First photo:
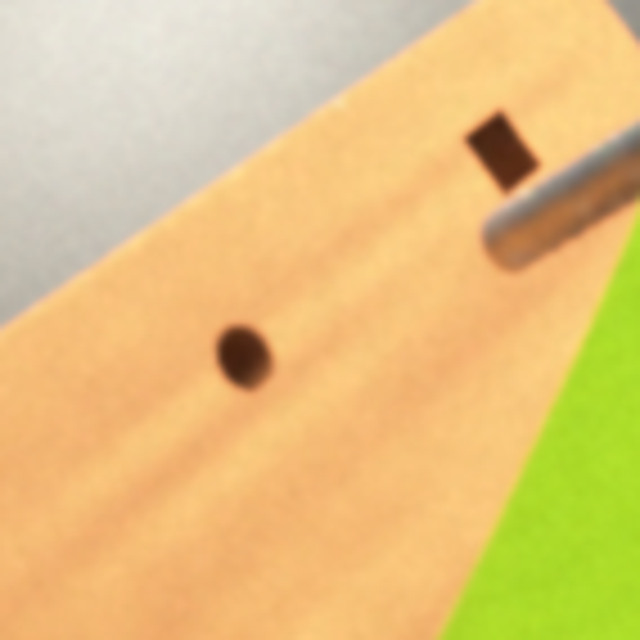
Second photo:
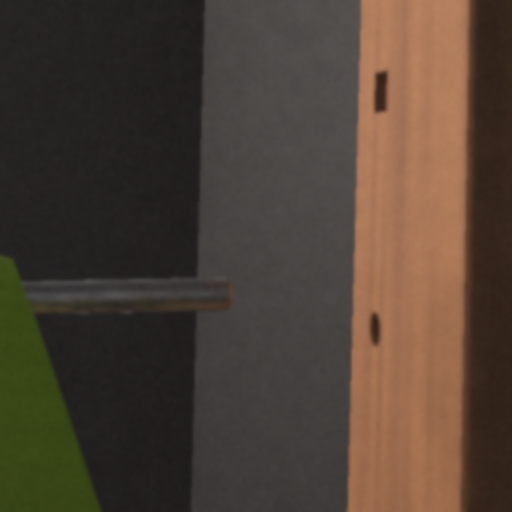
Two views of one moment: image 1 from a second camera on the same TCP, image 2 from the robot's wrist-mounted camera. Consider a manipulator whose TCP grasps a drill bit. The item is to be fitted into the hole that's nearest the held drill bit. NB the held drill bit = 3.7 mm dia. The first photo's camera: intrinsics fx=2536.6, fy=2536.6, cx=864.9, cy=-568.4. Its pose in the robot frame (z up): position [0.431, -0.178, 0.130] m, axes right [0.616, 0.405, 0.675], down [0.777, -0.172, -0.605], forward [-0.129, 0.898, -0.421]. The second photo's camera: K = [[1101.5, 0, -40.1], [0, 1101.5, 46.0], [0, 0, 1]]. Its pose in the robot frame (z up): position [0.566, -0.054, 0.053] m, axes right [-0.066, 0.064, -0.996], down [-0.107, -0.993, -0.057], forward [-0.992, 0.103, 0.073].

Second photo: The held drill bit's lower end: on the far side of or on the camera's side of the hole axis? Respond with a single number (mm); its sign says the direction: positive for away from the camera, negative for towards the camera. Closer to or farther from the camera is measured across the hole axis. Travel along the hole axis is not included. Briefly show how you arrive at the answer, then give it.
The second photo: leading end at [229, 294], hole at [374, 329]
The first photo: leading end at [502, 244], hole at [245, 358]
Let g be the gap along the axis, d the offset away from the second photo's camera, and s the offset downward in the second photo
s ≈ -2.8 mm
In the second photo it looks 15.5 mm out along the axis: 0.96 g + 0.29 d = 15.5
In the first photo it looks 3.8 mm across the axis (down is positive): -0.99 d + 0.12 s = 3.8
Solving: g = 17.4 mm, d = -4.2 mm
So: -4.2

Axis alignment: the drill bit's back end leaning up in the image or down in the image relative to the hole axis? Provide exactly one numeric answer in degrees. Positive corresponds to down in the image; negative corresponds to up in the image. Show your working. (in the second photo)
Leading end at [229, 294]
20 mm back along its center line: [54, 297]
If it were straight, that would be at [54, 281]
The difference has a component of 16.1 px down in the image
At about 8.9 px/mm, that's 16.1 / 8.9 = 1.8 mm
Its back end leans asin(1.8 / 20) = 5° that way, so its leading end points up in the image
So: +5

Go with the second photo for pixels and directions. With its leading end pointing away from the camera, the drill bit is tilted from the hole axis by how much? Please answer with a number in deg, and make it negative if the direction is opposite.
+3

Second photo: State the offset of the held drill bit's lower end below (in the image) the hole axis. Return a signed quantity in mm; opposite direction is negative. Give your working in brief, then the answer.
Leading end at [229, 294], hole at [374, 329]
Gap along the axis ≈ 17.5 mm
Pushed straight in, it lands at [386, 305]
Its miss has a component of 25.1 px up in the image
Scale that way ≈ 8.95 px/mm
Offset = 25.1 / 8.95 = 2.8 mm
So: -2.8
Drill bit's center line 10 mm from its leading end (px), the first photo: [615, 173]
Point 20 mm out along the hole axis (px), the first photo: [457, 191]
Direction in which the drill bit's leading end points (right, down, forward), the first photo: [-0.68, 0.54, 0.50]
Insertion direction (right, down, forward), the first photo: [-0.68, 0.61, 0.42]
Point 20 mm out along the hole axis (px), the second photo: [200, 316]
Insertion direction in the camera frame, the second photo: [1.00, 0.06, -0.07]
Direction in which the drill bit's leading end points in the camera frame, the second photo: [1.00, -0.02, 0.00]
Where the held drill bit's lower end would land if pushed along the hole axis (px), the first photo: [319, 384]

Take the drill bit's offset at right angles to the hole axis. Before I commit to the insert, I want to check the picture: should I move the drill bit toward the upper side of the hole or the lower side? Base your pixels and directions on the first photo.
Move it toward the upper side in the picture.

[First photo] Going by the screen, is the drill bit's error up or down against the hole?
The error is down on the screen.

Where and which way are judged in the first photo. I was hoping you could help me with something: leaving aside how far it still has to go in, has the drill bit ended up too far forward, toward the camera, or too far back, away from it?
back

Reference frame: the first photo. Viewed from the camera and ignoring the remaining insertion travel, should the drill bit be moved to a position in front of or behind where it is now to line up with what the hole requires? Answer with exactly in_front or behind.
in_front
